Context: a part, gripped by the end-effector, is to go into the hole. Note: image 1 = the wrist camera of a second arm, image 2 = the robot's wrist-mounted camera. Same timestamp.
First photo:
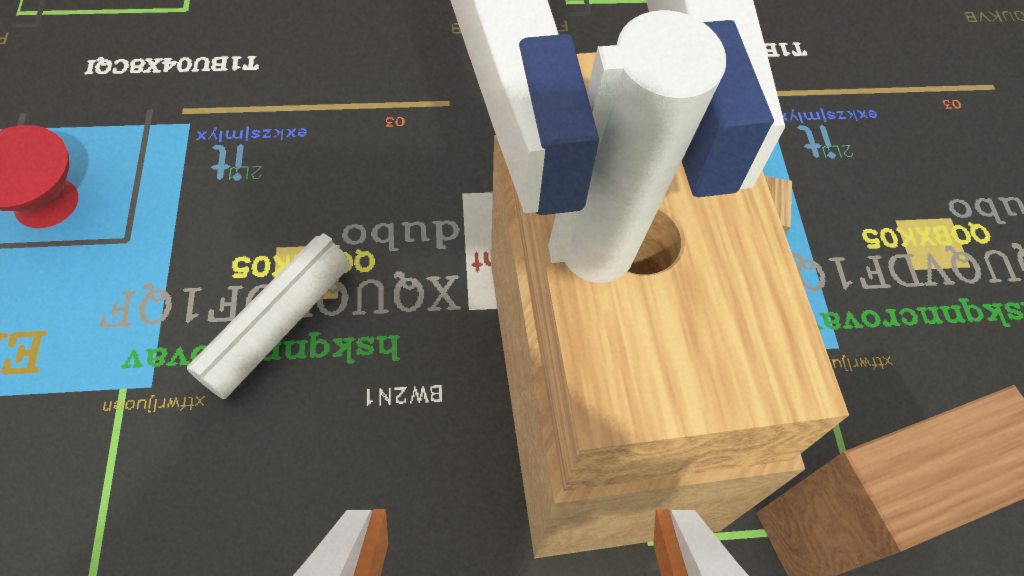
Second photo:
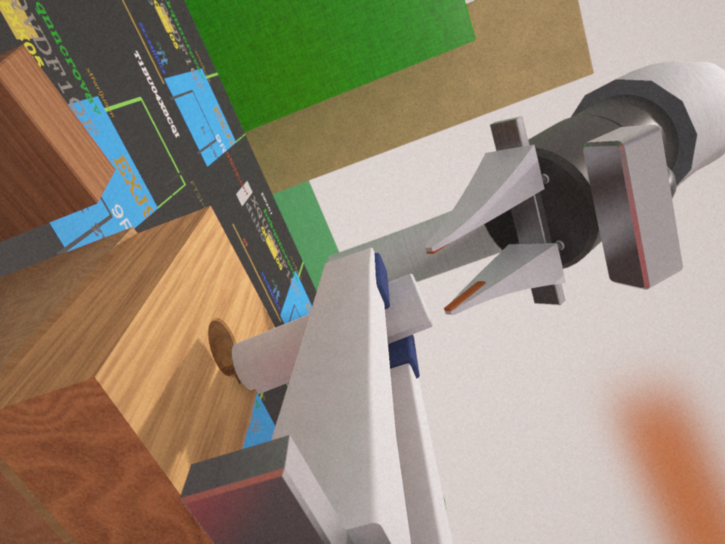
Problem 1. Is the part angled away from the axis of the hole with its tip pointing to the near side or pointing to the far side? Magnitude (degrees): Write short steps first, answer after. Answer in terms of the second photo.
Tip at (243, 367)
50 mm back along its center line: (391, 308)
If it were straight, that would be at (394, 318)
The difference has a component of 1.1 px to the far side
At about 0.46 px/mm, that's 1.1 / 0.46 = 2.4 mm
Its rear end leans asin(2.4 / 50) = 3° that way, so its tip points to the near side
Final answer: near side, 3 deg

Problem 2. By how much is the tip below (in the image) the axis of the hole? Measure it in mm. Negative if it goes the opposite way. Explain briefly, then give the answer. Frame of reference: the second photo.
Tip at (243, 367), hole at (224, 347)
Gap along the axis ≈ 0.7 mm
Pushed straight in, it lands at (241, 367)
Its miss has a component of 24.4 px toward the bottom of the picture
Scale that way ≈ 3.28 px/mm
Offset = 24.4 / 3.28 = 7.4 mm
Final answer: +7.4

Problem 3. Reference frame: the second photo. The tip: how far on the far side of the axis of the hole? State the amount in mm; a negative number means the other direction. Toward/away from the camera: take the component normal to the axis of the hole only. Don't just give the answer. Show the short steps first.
The second photo: tip at (243, 367), hole at (224, 347)
The first photo: tip at (597, 250), hole at (640, 237)
Let g be the gap along the axis, d the offset away from the second photo's camera, and s the offset downward in the second photo
s ≈ 7.4 mm
In the second photo it looks 3.5 mm out along the axis: 0.91 g + 0.41 d - 0.01 s = 3.5
In the first photo it looks -5.4 mm out along the axis: 0.56 g - 0.83 d + 0.02 s = -5.4
Solving: g = 0.7 mm, d = 7.2 mm
Final answer: +7.2

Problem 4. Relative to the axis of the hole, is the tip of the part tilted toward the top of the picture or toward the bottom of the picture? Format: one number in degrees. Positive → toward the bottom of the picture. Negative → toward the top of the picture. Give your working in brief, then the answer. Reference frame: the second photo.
Tip at (243, 367)
50 mm back along its center line: (391, 308)
If it were straight, that would be at (394, 318)
The difference has a component of 9.8 px toward the top of the picture
At about 3.35 px/mm, that's 9.8 / 3.35 = 2.9 mm
Its rear end leans asin(2.9 / 50) = 3° that way, so its tip points toward the bottom of the picture
Final answer: +3

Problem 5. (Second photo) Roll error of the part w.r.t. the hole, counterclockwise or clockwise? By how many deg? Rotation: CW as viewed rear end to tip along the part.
counterclockwise, 1 deg
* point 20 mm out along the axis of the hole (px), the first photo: (660, 180)
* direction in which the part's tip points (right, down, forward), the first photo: [-0.08, 0.40, 0.91]
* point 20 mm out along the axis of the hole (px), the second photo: (285, 327)
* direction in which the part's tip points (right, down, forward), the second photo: [-0.92, 0.37, 0.11]
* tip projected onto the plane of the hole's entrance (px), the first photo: (596, 252)
